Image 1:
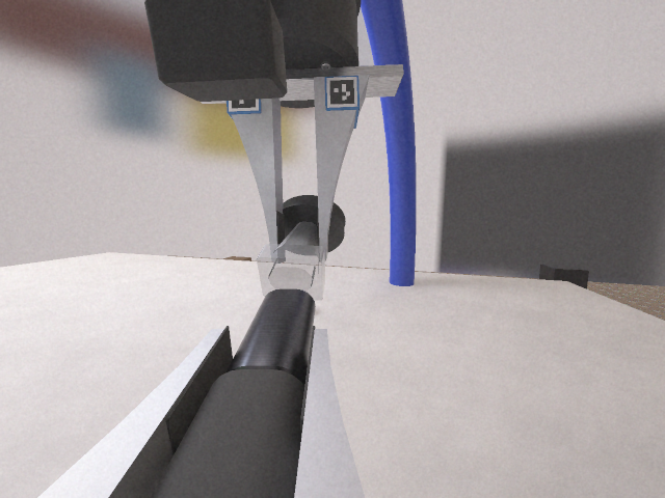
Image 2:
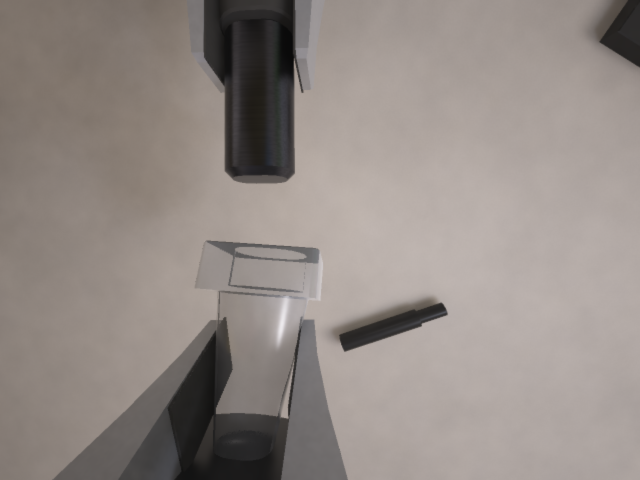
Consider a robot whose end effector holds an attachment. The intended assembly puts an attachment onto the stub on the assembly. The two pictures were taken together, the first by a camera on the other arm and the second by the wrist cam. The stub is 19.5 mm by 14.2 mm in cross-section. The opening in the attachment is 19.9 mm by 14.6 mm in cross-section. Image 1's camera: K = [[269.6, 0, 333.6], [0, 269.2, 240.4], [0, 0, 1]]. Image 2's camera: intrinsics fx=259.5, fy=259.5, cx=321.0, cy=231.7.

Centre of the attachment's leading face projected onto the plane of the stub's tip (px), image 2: (270, 179)
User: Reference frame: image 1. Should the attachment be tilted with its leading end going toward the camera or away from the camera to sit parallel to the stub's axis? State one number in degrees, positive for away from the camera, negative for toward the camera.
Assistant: -15
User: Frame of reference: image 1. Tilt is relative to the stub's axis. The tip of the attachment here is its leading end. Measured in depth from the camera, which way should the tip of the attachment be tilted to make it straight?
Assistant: Toward the camera
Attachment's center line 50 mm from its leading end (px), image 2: (241, 470)
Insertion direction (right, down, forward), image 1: [0.00, 0.28, -0.96]
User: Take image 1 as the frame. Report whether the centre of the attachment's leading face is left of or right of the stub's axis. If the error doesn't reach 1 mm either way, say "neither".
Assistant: Left
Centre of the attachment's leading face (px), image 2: (271, 253)
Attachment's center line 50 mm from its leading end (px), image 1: (308, 227)
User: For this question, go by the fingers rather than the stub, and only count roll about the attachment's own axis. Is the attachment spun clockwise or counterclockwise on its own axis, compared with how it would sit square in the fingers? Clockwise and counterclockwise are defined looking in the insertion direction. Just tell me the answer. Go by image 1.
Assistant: Counterclockwise
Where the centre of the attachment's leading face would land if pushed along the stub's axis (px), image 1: (281, 303)
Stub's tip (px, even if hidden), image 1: (289, 303)
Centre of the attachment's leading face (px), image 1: (290, 280)
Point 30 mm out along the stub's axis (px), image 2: (260, 286)
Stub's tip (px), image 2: (260, 179)
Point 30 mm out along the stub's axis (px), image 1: (299, 272)
